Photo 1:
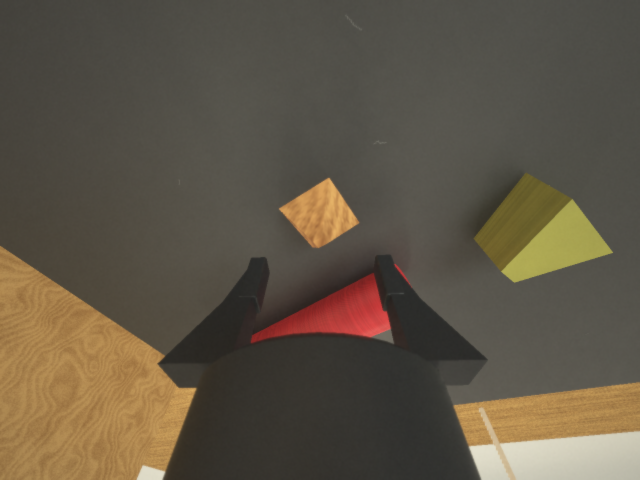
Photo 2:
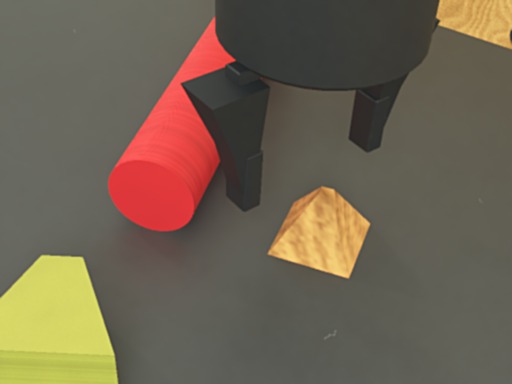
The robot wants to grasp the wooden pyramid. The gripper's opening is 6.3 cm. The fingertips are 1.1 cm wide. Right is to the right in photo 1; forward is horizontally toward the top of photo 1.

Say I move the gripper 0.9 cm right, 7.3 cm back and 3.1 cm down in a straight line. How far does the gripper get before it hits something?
About 2.1 cm
